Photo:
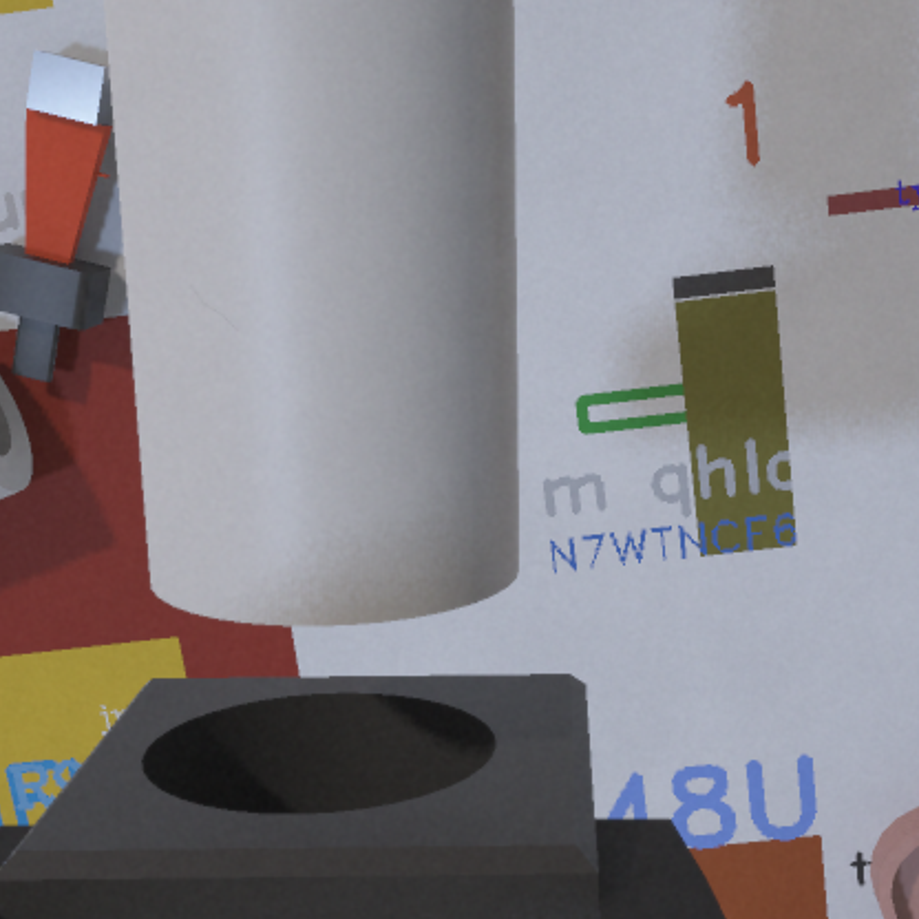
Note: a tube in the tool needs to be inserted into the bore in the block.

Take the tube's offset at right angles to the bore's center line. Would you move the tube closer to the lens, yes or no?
No
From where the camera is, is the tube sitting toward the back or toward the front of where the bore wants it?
front
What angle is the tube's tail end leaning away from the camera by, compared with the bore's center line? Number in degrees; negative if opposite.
-2
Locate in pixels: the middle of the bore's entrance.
[321, 747]
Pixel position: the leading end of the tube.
[337, 570]
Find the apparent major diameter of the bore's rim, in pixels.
353 px
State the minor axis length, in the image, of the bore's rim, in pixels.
119 px
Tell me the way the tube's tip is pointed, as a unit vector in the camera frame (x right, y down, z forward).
[0.00, 0.95, 0.30]
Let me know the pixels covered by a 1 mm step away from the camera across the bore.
3.8
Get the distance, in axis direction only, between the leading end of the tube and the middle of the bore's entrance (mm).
17.3 mm
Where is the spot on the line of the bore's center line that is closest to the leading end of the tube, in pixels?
[311, 558]
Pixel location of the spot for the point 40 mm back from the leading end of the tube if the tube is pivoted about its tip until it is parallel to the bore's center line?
[313, 65]
